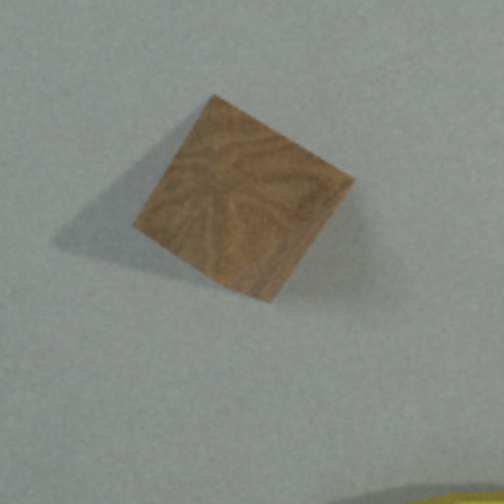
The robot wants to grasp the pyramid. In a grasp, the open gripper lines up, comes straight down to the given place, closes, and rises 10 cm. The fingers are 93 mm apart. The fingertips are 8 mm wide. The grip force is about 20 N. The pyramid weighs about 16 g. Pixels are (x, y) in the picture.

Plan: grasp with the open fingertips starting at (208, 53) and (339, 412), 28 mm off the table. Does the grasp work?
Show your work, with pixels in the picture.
Way in: clear.
The fingers overlap it by 9 mm from their tips.
They meet a corner or a slope.
That's too steep for friction to hold.
Answer: No
